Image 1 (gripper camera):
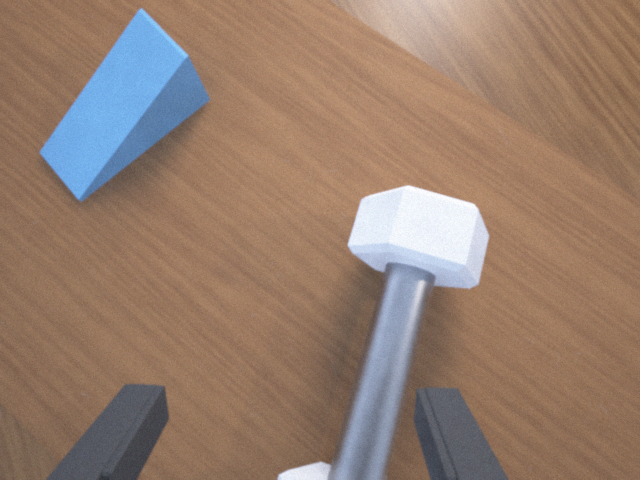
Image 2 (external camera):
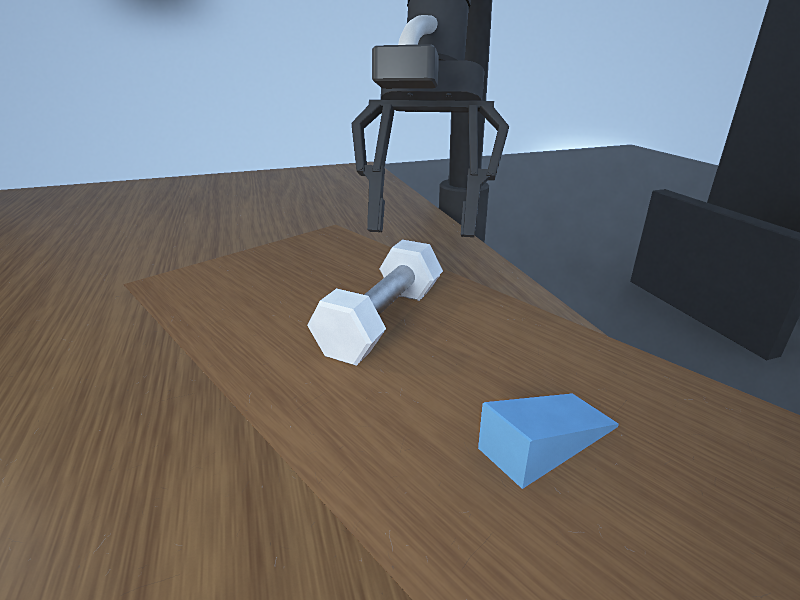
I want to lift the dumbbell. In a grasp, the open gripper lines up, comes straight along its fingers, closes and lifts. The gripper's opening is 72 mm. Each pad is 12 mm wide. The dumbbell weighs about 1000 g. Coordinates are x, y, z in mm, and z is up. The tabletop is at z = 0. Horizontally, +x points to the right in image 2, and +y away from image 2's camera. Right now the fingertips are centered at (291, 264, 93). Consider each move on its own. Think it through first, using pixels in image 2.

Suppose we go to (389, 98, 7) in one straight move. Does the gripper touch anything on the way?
Path of the gripper's tip: (420, 233) to (571, 439)
Height above the table: 93 mm to 7 mm
After 198 mm, a finger hits the wedge at (506, 417).
Answer: Yes

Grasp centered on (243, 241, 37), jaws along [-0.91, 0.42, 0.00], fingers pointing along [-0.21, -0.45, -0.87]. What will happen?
Open fingertips: (334, 293) and (403, 308)
Their height above the table: 37 mm
Way in: clear.
The fingers overlap it by 6 mm from their tips.
They meet a corner or a slope.
That's too steep for friction to hold.
Answer: It slips out of the fingers as they lift.
